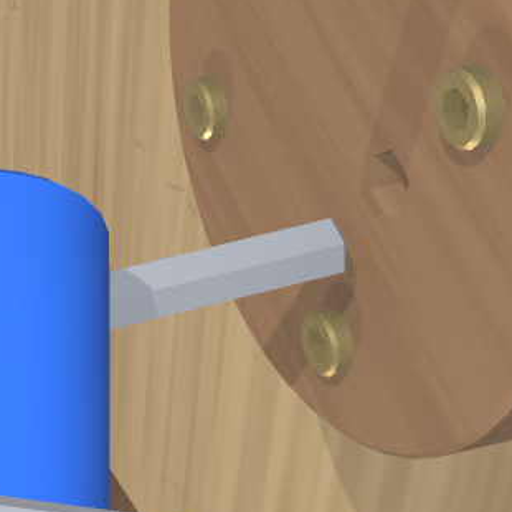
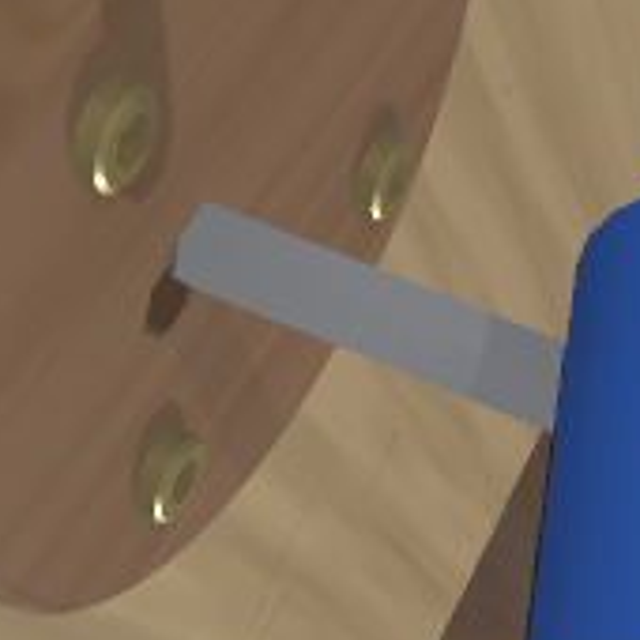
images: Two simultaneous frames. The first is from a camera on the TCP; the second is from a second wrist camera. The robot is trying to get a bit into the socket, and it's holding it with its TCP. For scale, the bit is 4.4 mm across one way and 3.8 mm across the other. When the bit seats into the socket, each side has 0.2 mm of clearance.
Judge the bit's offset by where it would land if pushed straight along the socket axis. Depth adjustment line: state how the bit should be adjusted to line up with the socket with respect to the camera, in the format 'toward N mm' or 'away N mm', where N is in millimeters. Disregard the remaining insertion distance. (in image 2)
away 5 mm
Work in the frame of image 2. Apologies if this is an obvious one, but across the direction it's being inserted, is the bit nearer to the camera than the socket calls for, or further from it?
nearer
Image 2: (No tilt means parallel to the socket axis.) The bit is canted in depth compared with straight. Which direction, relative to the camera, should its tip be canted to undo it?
Toward the camera
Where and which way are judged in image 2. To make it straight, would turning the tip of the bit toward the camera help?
Yes
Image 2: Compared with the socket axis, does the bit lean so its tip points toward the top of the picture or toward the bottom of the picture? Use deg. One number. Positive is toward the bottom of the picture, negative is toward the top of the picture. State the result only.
2
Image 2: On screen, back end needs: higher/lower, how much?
Lower, 2°
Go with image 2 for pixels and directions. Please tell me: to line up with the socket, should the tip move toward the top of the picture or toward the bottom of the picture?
Down
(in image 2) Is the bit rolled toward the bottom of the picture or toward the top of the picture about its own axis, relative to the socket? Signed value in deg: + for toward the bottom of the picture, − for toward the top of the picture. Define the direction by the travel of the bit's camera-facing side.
0
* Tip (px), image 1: (333, 245)
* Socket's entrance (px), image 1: (389, 184)
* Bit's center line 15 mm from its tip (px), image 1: (128, 295)
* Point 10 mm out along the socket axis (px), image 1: (249, 213)
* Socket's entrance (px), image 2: (169, 296)
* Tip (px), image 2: (193, 241)
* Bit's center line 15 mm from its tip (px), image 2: (478, 355)
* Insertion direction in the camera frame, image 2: [-0.88, -0.39, 0.26]
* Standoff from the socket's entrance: 2 mm
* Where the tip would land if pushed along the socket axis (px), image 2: (154, 224)
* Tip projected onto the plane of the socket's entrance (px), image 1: (362, 239)
